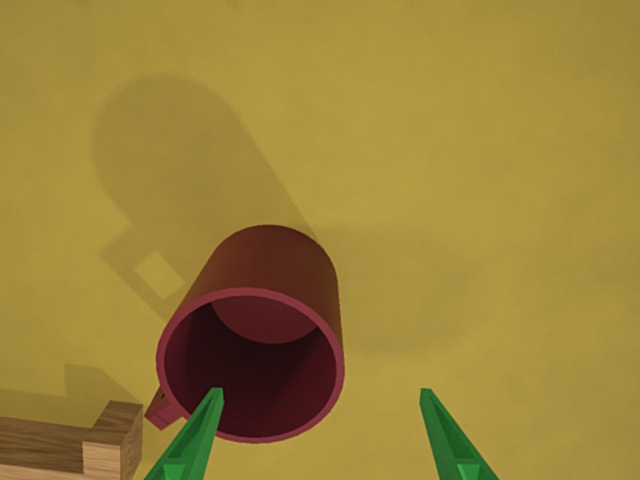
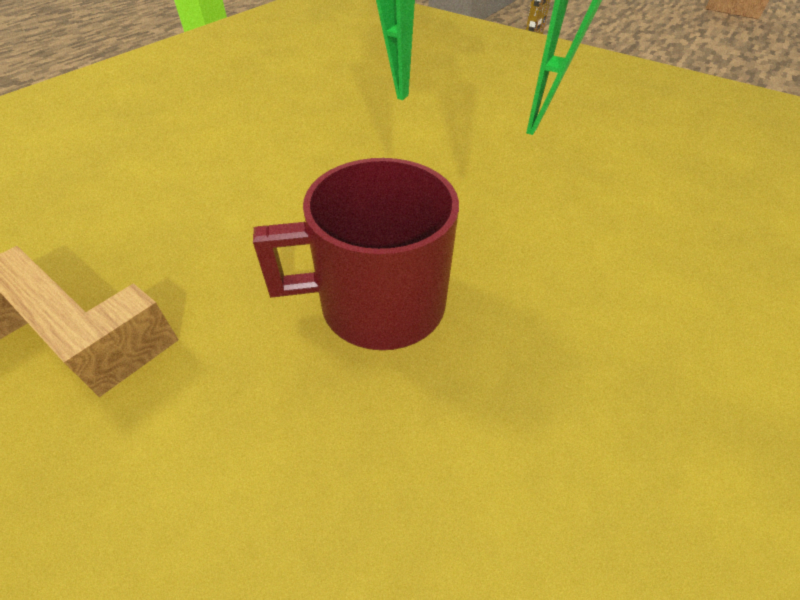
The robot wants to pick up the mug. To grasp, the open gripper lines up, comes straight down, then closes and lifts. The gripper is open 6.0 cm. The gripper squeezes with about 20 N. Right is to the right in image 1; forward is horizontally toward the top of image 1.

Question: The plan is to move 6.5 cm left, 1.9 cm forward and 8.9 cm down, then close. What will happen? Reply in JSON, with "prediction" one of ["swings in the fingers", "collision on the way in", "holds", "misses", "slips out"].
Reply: {"prediction": "collision on the way in"}
